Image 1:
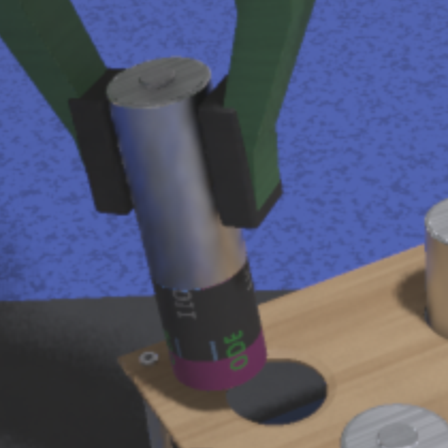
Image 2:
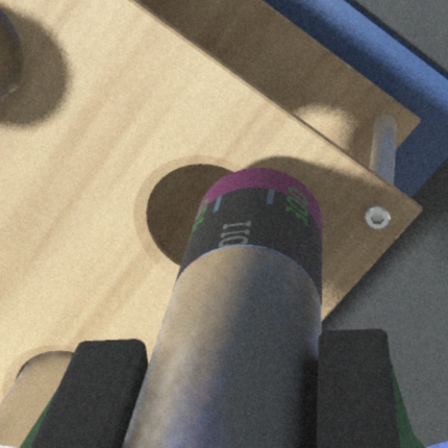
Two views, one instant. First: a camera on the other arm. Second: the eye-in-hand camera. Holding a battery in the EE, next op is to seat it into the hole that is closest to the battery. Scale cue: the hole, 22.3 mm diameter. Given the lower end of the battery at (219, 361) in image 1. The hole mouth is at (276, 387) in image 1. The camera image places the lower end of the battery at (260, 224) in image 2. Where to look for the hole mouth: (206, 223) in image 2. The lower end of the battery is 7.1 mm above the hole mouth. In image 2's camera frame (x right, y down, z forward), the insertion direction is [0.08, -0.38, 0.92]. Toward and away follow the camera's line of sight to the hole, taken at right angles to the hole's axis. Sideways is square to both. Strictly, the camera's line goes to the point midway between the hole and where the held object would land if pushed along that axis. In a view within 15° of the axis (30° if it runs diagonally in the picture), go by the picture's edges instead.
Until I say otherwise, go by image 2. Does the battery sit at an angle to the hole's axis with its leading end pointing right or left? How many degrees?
Left, 5 degrees

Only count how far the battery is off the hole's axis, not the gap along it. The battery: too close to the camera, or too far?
Too close

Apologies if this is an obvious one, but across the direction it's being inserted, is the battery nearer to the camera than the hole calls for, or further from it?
nearer

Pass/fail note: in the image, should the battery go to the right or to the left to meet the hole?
To the left

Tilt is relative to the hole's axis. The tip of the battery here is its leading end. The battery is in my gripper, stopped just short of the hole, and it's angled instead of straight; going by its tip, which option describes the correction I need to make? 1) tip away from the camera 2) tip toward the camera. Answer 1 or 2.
2
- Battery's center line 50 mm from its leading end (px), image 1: (176, 166)
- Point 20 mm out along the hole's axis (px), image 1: (269, 315)
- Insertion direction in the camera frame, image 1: [0.14, 0.85, 0.51]
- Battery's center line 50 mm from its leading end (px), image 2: (227, 425)
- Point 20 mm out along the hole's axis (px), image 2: (177, 281)
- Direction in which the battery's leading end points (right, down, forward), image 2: [-0.02, -0.38, 0.93]
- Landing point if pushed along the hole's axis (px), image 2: (267, 205)
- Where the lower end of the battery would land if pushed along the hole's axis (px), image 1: (222, 386)
